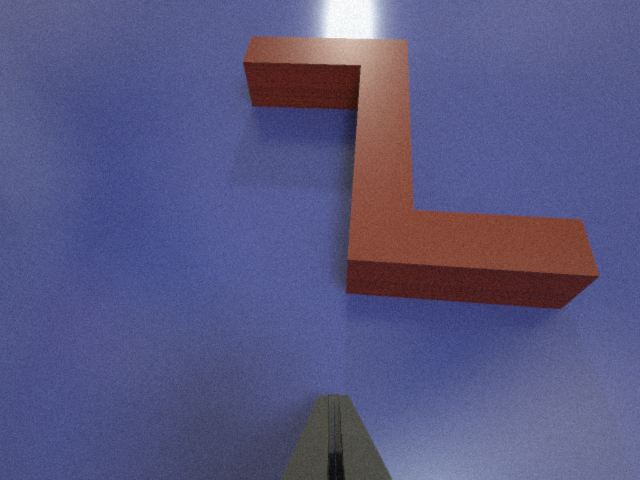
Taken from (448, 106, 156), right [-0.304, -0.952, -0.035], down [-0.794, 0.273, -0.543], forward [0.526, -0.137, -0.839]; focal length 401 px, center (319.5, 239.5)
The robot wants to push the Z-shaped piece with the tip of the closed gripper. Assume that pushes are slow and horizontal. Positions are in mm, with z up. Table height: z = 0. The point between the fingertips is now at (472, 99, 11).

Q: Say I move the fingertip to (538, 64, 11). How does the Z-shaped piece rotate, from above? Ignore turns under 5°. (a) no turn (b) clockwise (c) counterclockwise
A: a

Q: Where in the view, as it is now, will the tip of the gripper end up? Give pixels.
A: (361, 230)
